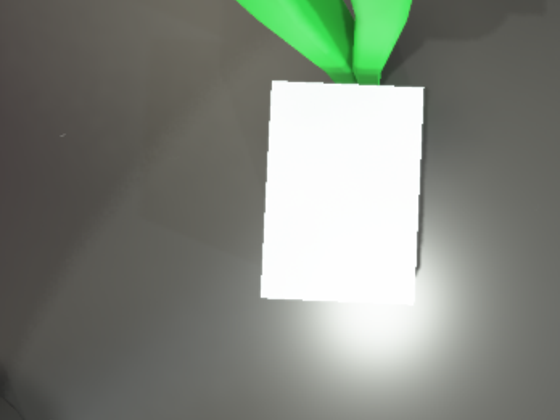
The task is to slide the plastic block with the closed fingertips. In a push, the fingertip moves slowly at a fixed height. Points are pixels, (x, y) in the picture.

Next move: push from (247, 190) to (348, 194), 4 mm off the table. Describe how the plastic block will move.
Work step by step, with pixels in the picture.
In the picture, it goes mostly right.
The center of mass is at (350, 195). Projected to the push's height, it's at (355, 196).
The push's line passes through the center of mass.
Pushing right, through the center of mass, slides it with almost no turn.
Answer: It slides along with almost no turn.
